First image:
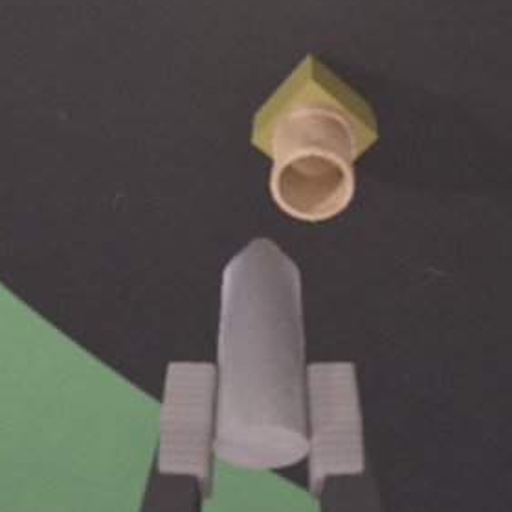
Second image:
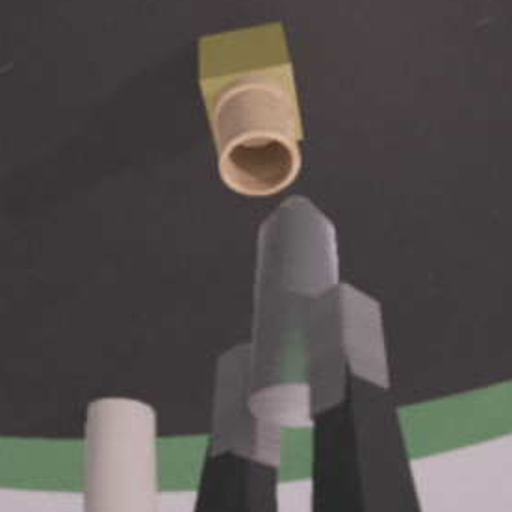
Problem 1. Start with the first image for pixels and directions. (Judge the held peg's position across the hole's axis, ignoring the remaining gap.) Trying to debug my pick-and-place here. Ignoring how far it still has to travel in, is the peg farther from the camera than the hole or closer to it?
Farther
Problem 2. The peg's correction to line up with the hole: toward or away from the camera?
Toward
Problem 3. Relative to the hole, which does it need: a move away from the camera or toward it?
toward
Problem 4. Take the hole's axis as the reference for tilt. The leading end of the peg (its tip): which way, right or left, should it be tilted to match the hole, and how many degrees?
Right, 6°
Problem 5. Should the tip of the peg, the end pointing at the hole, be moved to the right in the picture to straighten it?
Yes
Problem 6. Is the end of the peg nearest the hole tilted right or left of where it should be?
left
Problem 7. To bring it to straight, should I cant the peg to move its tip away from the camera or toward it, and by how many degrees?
Tip away from the camera, 4°
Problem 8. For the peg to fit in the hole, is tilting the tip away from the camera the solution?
Yes
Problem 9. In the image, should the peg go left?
No
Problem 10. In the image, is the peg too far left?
Yes
